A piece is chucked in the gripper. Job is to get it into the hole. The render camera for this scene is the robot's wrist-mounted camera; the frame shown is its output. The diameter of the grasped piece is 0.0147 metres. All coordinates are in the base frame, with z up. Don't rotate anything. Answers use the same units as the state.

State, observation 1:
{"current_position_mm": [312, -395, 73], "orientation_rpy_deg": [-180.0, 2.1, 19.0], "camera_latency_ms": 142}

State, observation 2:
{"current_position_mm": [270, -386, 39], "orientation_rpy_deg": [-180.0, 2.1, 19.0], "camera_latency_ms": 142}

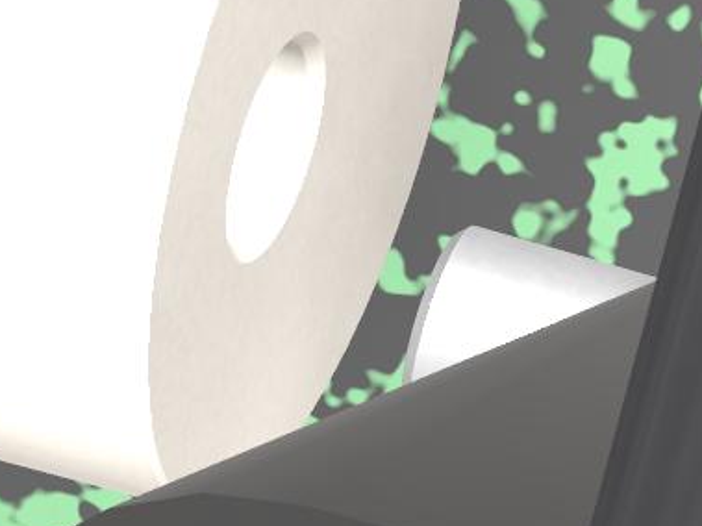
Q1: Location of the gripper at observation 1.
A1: [312, -395, 73]
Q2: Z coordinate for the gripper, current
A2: 39 mm
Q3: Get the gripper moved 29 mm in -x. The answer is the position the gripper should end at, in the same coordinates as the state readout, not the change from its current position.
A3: [241, -386, 39]
